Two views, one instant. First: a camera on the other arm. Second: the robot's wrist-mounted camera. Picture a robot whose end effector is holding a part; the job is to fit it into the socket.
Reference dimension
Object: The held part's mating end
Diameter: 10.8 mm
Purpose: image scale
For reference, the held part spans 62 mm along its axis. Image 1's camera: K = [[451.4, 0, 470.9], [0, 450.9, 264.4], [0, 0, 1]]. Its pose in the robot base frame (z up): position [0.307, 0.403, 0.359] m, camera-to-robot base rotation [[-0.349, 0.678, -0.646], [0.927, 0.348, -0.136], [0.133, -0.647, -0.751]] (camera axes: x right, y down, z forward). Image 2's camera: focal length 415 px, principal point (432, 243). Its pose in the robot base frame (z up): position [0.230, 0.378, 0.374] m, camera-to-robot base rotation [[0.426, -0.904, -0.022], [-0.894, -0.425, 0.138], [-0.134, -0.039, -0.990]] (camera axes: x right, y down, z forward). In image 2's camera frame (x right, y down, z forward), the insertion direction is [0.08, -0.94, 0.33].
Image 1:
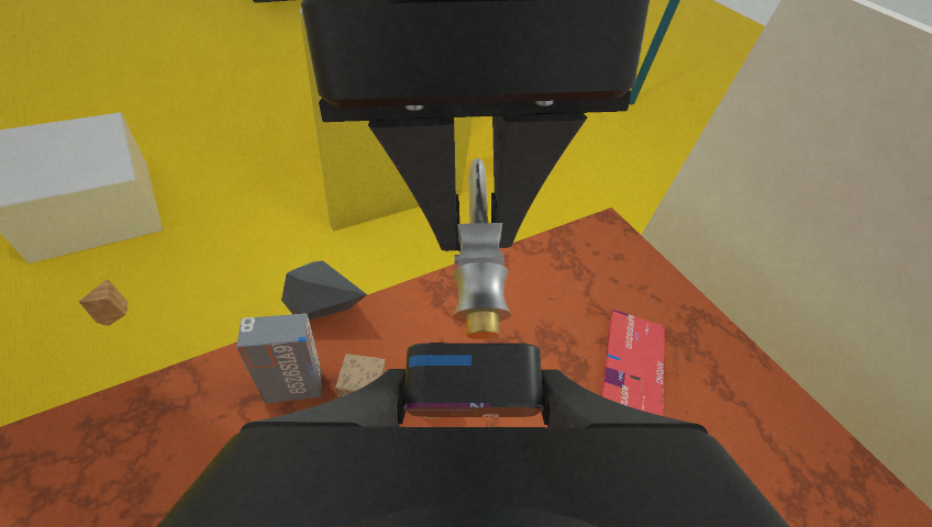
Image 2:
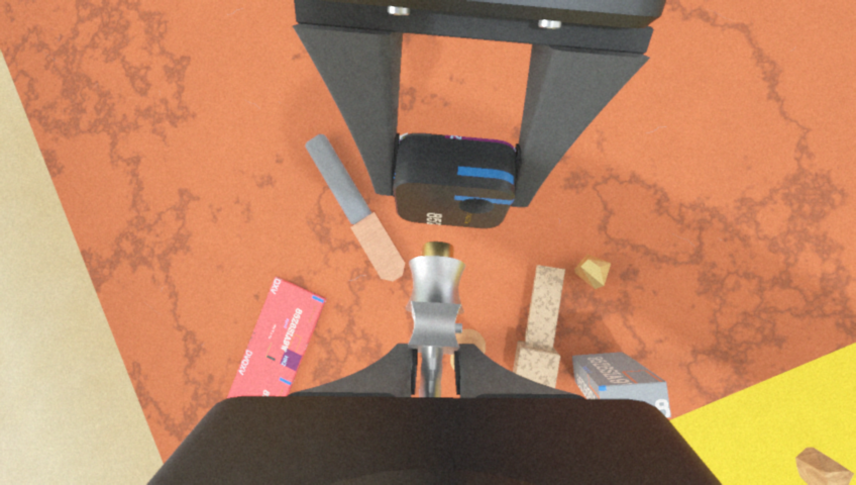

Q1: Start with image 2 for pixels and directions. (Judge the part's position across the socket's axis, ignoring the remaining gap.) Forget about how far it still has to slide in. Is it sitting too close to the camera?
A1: No

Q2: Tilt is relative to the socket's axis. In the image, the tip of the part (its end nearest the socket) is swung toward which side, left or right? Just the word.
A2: left

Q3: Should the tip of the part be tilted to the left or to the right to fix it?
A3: The tip should be tilted to the right.

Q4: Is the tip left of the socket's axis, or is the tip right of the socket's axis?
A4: Left

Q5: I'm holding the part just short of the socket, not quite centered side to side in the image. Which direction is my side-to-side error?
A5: Leftward.
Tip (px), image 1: (482, 335)
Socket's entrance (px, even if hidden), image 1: (447, 352)
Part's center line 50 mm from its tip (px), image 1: (478, 201)
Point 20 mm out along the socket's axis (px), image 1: (448, 286)
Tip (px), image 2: (438, 246)
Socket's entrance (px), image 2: (476, 206)
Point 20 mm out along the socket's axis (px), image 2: (472, 268)
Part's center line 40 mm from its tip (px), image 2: (431, 370)
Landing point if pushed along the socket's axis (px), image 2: (440, 222)
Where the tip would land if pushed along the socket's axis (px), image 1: (482, 362)
